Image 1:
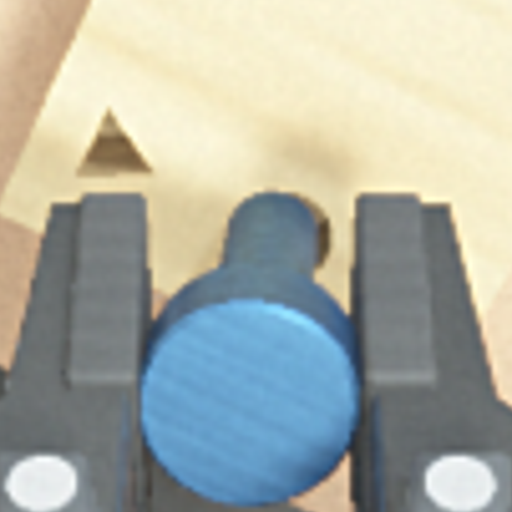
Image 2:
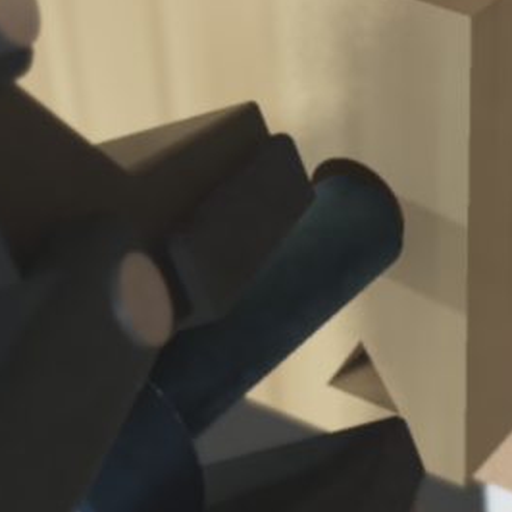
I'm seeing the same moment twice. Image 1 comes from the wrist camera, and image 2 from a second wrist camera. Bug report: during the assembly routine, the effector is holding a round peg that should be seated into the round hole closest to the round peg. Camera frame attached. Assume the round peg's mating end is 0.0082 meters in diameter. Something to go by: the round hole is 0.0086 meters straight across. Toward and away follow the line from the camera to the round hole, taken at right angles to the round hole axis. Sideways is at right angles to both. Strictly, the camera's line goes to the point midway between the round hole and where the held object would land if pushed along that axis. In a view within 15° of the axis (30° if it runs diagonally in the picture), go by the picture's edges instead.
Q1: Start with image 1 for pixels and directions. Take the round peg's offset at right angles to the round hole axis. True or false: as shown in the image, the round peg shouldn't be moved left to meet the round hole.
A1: True

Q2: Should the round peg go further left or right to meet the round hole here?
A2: right

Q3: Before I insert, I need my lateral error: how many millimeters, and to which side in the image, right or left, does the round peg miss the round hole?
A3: 1.2 mm, left

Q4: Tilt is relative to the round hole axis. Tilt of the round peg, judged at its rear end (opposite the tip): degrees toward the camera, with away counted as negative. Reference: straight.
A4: -2°

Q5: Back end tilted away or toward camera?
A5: away

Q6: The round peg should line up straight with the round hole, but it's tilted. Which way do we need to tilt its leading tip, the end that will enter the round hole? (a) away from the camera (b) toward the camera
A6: a
